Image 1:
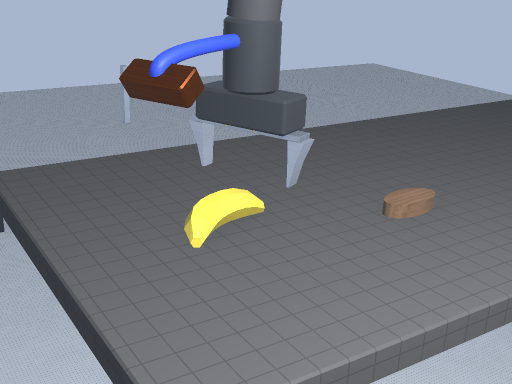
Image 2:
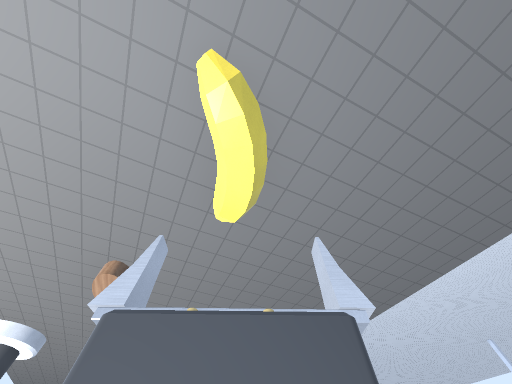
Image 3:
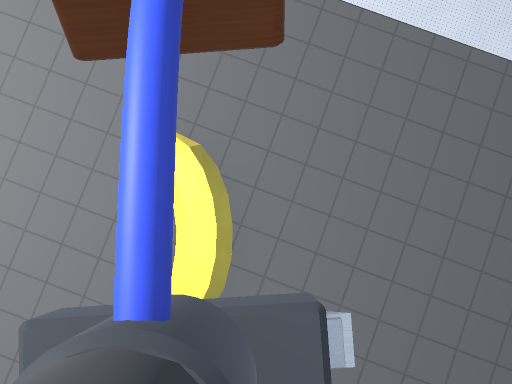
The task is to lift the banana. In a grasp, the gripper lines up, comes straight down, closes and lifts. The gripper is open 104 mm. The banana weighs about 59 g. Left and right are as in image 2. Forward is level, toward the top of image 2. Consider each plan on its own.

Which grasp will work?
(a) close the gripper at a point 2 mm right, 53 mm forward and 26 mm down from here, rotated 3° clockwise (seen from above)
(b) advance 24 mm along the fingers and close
(a)
